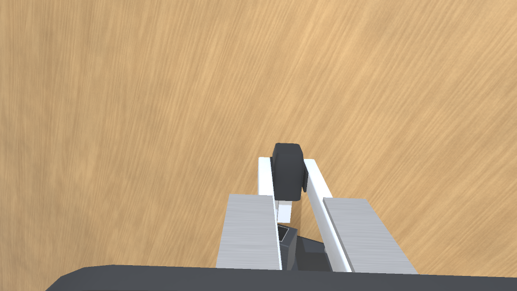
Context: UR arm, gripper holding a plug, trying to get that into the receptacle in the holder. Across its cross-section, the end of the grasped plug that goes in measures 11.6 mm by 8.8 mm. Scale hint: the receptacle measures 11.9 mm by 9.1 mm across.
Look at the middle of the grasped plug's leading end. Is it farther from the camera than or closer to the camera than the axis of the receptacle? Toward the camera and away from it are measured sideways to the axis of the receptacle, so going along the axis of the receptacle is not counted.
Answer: farther
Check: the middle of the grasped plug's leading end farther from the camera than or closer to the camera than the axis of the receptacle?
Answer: farther
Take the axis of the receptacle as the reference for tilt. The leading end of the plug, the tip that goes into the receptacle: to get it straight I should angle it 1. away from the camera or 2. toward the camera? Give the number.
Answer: 2
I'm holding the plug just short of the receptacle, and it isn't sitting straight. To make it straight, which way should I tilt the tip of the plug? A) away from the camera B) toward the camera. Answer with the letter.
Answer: B
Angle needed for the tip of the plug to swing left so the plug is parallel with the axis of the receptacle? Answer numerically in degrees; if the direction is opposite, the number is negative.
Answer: 0
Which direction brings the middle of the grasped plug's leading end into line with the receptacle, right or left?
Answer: left
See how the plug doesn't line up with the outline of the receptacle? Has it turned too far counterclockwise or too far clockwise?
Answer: counterclockwise
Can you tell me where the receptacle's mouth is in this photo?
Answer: (278, 233)
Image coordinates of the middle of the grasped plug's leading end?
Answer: (282, 216)
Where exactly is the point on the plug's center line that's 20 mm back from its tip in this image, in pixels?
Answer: (285, 183)
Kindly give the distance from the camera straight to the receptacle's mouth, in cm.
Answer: 15.1 cm
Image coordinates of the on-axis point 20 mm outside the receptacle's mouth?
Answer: (281, 199)
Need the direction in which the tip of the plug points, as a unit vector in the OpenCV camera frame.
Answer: [-0.04, 0.94, 0.35]
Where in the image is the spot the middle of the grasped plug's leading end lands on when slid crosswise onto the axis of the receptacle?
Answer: (279, 222)
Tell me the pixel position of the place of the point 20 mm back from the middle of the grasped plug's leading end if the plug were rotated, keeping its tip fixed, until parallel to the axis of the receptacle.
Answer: (285, 182)
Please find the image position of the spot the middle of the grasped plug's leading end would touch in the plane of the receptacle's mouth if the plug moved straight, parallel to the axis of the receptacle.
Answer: (281, 226)
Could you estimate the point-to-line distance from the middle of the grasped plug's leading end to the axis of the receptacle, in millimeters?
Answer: 6.0
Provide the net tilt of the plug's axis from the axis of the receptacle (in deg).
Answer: 3
